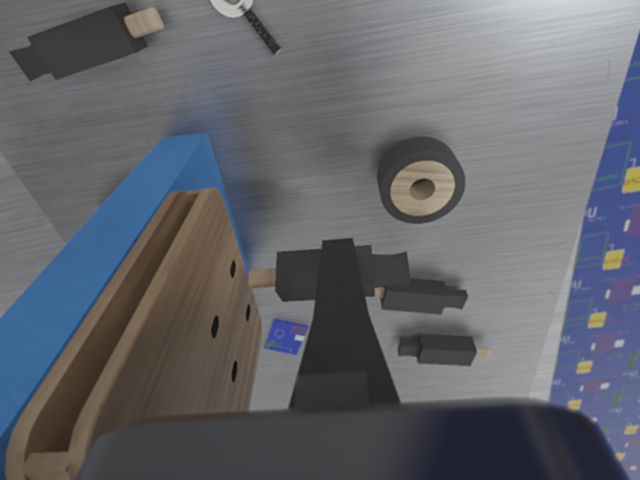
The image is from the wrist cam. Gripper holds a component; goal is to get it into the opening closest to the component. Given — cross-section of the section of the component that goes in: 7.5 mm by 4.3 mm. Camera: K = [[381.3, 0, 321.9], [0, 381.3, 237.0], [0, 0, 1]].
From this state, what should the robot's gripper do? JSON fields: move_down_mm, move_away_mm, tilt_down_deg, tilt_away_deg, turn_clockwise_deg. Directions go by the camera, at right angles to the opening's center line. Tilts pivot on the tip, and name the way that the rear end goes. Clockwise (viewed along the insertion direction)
{"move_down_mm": -4.4, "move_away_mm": 0.0, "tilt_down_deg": 0, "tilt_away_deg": 2, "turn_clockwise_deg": 24}
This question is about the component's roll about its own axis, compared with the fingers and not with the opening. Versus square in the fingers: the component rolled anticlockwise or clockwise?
Anticlockwise
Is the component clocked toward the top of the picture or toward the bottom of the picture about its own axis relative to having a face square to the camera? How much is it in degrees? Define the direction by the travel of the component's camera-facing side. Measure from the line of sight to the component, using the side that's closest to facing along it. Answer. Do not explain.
Up, 23°
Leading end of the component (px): [250, 279]
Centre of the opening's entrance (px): [233, 269]
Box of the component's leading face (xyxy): [248, 270, 252, 288]
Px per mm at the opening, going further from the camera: 0.8
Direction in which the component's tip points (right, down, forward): [-0.99, 0.08, 0.11]
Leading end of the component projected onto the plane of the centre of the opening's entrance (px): [233, 280]
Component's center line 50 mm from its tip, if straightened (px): [377, 269]
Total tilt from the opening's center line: 2°
